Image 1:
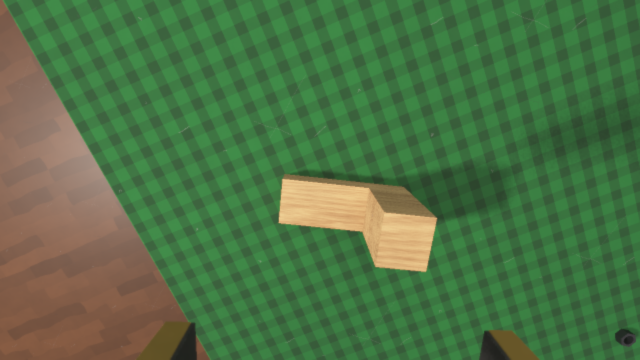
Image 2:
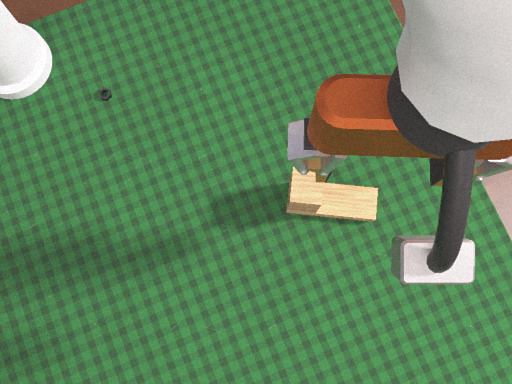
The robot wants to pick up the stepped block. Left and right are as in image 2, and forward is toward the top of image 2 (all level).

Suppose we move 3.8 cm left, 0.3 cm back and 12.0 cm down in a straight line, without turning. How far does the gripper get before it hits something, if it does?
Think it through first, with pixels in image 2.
Path of the gripper's tip: (377, 170) to (315, 199)
Height above the table: 17.6 cm to 5.6 cm
Nothing is in the way.
Answer: All the way
